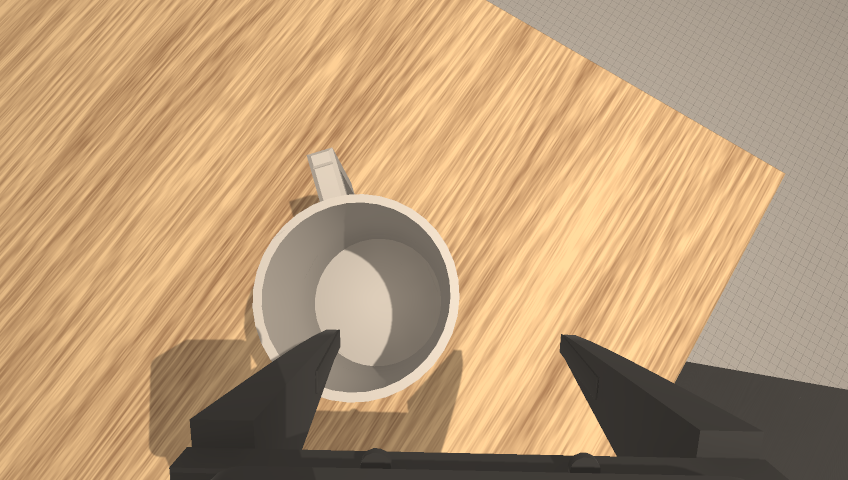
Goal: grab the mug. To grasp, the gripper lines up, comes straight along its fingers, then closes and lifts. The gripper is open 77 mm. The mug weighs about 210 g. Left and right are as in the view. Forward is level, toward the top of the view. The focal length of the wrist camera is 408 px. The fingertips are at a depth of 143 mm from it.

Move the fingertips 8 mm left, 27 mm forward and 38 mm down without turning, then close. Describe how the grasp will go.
It's held firmly, and lifts cleanly.

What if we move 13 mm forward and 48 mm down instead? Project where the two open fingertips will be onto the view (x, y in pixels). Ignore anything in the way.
(361, 304) and (524, 308)

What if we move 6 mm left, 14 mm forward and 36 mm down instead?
(343, 302) and (516, 305)

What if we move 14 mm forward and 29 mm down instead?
(354, 301) and (535, 304)

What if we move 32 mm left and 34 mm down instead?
(280, 334) and (459, 337)

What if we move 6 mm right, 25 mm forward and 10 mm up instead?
(355, 262) and (584, 267)

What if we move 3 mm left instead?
(331, 338) and (551, 343)

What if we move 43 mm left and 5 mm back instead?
(217, 353) and (438, 358)

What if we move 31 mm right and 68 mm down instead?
(426, 331) and (576, 334)
